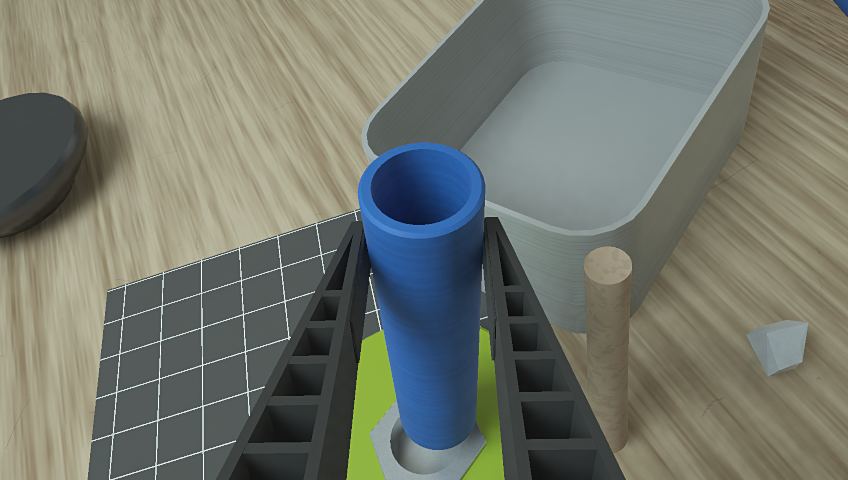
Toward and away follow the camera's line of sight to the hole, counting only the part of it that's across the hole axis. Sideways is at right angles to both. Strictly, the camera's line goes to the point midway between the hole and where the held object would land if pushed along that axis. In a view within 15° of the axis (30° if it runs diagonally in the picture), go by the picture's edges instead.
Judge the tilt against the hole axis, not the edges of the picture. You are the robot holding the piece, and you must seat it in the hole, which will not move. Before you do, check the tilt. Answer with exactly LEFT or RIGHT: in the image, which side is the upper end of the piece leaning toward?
RIGHT
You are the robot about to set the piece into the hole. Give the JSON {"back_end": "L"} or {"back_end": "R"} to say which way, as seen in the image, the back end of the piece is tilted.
{"back_end": "R"}
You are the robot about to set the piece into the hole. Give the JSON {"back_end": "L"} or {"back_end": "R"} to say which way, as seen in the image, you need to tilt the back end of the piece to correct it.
{"back_end": "L"}
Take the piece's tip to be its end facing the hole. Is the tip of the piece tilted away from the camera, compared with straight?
Yes
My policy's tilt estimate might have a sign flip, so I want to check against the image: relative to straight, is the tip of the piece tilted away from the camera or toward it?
The tip is tilted away from the camera.
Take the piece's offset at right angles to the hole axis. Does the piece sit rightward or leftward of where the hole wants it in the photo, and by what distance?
Rightward, 8.3 mm
